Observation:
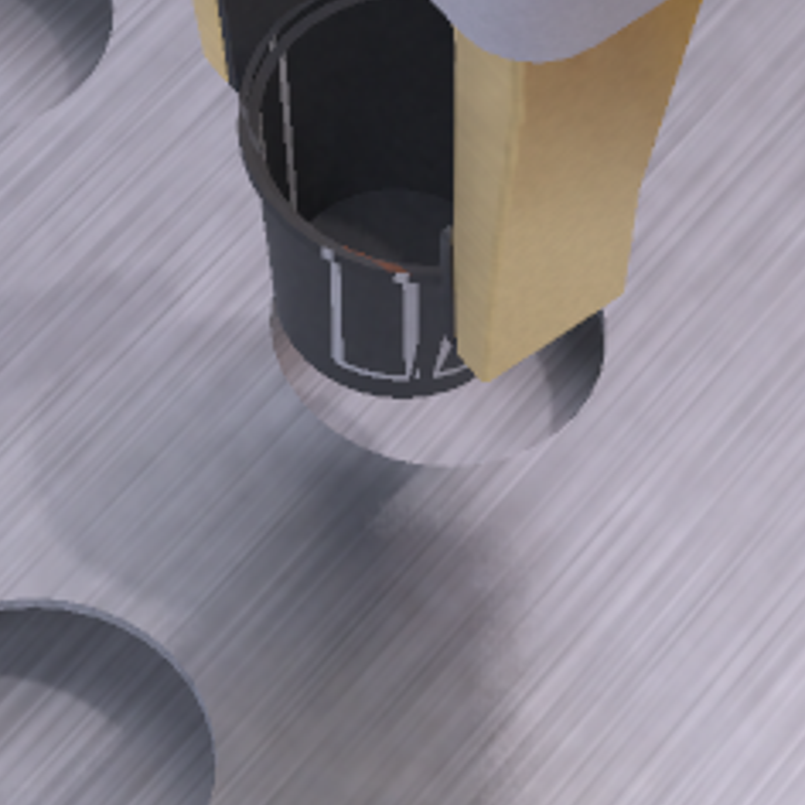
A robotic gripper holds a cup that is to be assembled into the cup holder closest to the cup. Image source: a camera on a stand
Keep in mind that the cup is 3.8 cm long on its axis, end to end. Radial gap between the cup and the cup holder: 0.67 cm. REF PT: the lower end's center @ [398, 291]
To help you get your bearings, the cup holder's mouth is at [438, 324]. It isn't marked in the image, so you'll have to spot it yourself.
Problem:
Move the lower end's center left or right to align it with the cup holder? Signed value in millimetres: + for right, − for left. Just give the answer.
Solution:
5.8
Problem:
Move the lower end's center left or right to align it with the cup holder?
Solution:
right
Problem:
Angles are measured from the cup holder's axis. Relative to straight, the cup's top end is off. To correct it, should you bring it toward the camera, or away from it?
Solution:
away
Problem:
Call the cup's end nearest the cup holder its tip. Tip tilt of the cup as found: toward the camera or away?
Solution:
As found, the tip is tilted 4° away from the camera.
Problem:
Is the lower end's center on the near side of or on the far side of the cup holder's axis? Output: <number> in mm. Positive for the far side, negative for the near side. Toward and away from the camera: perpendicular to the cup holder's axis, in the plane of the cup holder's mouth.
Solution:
-11.0
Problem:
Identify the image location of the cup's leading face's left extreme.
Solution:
[276, 270]
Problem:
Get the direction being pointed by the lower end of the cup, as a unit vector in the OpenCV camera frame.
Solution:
[0.02, 0.45, 0.89]
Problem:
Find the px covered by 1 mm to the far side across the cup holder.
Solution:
6.2
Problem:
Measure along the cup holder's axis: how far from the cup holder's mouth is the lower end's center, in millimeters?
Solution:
21.0 mm
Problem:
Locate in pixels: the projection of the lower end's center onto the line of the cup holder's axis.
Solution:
[456, 229]
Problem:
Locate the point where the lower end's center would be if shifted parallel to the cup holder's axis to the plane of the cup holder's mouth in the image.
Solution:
[381, 384]
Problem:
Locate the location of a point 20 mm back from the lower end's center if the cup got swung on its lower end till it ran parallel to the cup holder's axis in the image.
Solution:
[415, 194]
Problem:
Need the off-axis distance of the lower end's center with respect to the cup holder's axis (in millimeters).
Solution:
12.5
